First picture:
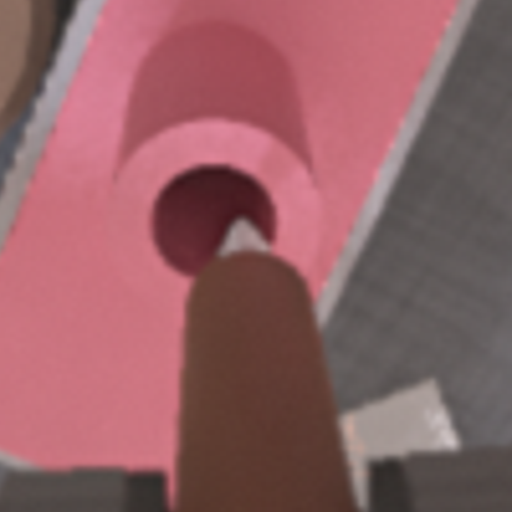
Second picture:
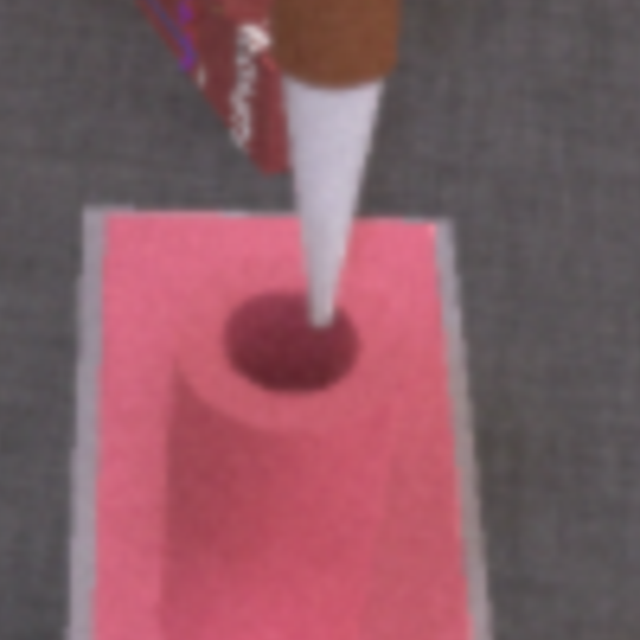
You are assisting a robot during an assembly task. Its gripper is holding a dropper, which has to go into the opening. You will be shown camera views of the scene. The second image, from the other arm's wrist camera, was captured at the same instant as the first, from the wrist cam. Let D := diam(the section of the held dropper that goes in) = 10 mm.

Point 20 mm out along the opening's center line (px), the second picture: (306, 207)
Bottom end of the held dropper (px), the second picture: (320, 318)
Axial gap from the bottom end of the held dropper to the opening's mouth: 2.1 mm
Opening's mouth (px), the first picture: (213, 223)
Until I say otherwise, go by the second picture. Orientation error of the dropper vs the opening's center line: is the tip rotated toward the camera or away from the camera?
Toward
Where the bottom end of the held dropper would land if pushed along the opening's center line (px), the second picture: (318, 332)
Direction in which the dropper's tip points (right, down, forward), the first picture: [0.05, -0.06, 1.00]
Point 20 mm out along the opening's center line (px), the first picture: (213, 289)
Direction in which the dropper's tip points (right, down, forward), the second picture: [0.02, 0.65, 0.76]
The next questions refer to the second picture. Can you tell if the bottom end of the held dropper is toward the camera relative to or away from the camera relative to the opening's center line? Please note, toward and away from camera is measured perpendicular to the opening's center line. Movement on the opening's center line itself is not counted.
Away
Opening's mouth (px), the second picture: (290, 341)
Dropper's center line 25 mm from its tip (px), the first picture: (247, 286)
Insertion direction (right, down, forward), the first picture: [0.06, -0.18, 0.98]
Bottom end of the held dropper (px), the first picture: (242, 229)
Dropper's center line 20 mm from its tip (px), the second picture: (327, 167)
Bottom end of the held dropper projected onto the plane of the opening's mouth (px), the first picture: (242, 222)
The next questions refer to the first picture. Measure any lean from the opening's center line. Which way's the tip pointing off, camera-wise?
Away from the camera.
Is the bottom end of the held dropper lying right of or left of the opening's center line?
Right
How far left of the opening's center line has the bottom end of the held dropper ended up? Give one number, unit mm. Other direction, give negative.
-3.3
